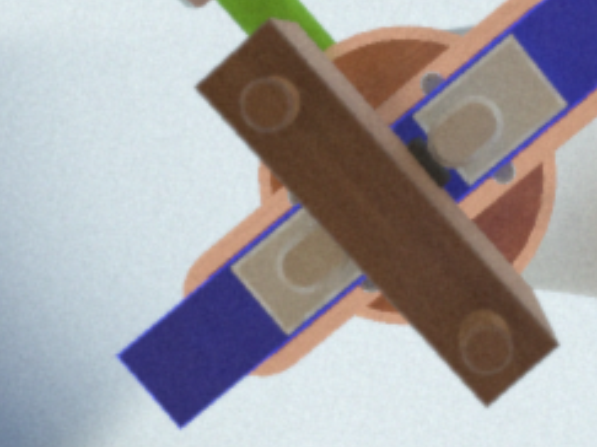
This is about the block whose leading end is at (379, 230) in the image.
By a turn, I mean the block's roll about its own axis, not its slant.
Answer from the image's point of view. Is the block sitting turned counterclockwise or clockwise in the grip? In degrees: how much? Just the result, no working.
2° counterclockwise
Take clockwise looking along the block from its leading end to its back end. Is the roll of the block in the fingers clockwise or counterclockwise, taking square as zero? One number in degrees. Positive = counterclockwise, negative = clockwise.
2
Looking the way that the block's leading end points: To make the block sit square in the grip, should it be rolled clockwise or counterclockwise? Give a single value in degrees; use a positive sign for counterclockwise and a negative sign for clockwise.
2
